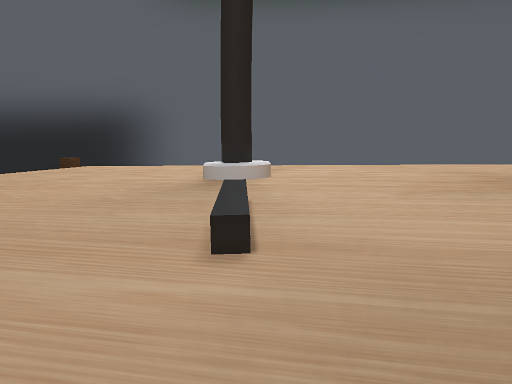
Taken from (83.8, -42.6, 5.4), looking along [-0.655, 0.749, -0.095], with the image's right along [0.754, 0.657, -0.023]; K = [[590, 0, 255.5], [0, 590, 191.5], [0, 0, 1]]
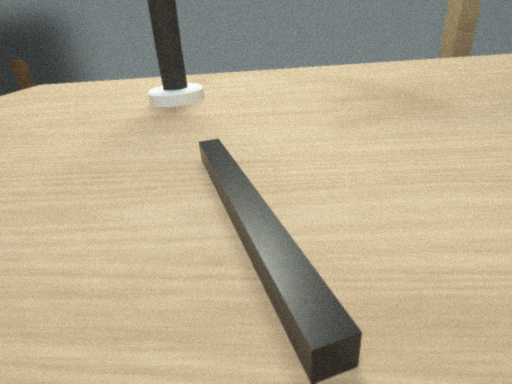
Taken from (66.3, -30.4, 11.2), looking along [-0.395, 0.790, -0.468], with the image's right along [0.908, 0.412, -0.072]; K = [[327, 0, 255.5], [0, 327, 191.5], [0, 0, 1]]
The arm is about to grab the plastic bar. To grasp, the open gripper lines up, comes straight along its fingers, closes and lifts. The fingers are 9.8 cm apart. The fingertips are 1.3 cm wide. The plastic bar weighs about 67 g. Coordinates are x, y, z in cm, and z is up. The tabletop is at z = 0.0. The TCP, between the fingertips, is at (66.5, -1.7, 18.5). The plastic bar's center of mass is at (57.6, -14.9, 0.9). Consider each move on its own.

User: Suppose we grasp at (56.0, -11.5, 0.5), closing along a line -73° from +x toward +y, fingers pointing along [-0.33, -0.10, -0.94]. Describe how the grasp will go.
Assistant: A finger hits the plastic bar on the way in.

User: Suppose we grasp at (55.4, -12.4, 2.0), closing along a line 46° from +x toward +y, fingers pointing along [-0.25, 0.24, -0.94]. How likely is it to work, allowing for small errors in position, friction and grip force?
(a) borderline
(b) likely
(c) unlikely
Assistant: a

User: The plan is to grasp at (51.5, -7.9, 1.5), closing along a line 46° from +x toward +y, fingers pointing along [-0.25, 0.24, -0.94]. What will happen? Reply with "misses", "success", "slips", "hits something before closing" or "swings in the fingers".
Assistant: success

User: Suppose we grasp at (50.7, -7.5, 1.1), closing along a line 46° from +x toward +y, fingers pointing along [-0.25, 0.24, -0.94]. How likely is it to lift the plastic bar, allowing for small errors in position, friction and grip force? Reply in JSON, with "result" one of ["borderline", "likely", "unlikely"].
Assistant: {"result": "likely"}

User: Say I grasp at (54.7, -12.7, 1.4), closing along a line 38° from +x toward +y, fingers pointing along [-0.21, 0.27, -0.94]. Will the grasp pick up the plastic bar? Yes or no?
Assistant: Yes

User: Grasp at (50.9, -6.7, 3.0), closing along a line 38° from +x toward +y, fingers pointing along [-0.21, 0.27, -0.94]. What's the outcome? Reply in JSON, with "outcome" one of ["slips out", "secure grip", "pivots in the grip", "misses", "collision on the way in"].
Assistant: {"outcome": "misses"}

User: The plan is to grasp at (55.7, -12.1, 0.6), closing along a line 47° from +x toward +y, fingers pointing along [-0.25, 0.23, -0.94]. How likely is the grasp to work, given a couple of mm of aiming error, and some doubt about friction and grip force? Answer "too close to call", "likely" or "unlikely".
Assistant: likely

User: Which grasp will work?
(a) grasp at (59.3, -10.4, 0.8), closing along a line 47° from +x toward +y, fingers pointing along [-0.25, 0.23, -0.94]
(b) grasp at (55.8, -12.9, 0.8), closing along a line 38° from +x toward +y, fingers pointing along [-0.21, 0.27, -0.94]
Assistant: (b)

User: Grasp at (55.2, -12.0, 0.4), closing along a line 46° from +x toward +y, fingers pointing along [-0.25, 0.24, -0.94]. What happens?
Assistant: It's held firmly, and lifts cleanly.
